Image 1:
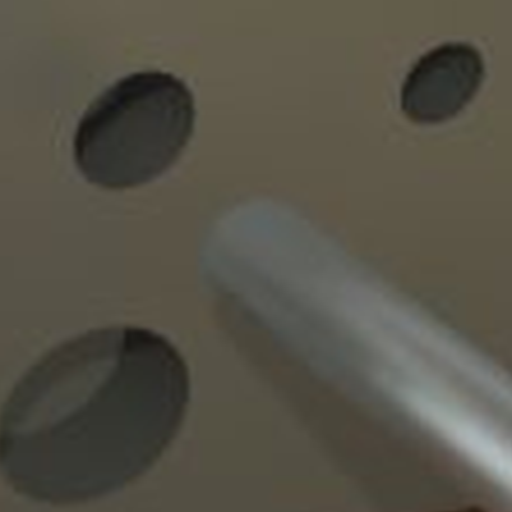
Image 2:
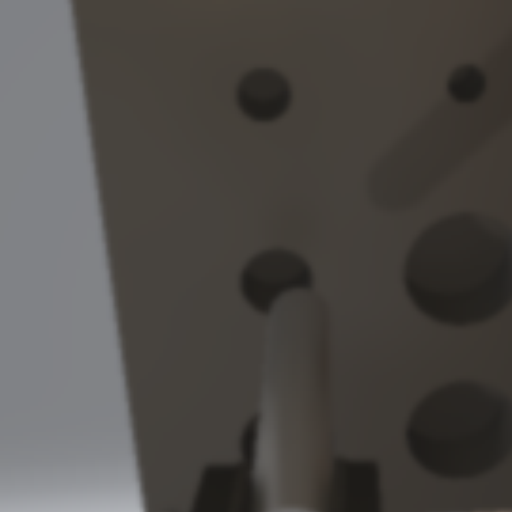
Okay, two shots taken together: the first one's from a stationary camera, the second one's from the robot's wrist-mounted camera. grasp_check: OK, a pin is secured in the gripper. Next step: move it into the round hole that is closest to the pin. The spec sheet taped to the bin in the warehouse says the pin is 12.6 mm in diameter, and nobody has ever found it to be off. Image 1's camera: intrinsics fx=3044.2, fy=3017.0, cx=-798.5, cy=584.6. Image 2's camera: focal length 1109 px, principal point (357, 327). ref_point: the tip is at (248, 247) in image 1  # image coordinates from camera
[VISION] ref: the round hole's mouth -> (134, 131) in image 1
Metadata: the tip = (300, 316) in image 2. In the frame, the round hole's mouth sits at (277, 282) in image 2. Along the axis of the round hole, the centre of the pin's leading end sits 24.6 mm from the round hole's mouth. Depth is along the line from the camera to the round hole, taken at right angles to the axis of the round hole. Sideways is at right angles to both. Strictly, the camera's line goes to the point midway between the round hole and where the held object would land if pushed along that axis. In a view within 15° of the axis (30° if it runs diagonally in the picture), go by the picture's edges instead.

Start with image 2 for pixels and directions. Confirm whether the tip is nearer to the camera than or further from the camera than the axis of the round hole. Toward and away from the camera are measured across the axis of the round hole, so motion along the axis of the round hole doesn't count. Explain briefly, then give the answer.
Image 2: tip at (300, 316), round hole at (277, 282)
Image 1: tip at (248, 247), round hole at (134, 131)
Let g be the gap along the axis, d the offset away from image 2's camera, and s the offset to the right in image 2
s ≈ 4.4 mm
In image 2 it looks 7.2 mm out along the axis: 0.4 g + 0.92 d - 0.02 s = 7.2
In image 1 it looks 19.6 mm out along the axis: 0.64 g - 0.55 d + 0.54 s = 19.6
Solving: g = 24.5 mm, d = -2.8 mm
Answer: Nearer
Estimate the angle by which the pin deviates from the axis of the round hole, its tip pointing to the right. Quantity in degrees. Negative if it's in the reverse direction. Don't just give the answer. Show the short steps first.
Tip at (300, 316)
50 mm back along its center line: (295, 447)
If it were straight, that would be at (313, 447)
The difference has a component of 18.6 px to the left
At about 6.11 px/mm, that's 18.6 / 6.11 = 3.0 mm
Its tail end leans asin(3.0 / 50) = 3° that way, so its tip points to the right
Answer: 3
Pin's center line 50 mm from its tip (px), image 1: (490, 436)
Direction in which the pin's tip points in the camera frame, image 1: [-0.23, -0.50, 0.84]
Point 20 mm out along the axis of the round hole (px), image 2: (279, 321)
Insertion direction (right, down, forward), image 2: [-0.09, -0.44, 0.90]
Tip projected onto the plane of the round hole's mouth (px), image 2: (295, 269)
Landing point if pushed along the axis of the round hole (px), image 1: (150, 158)
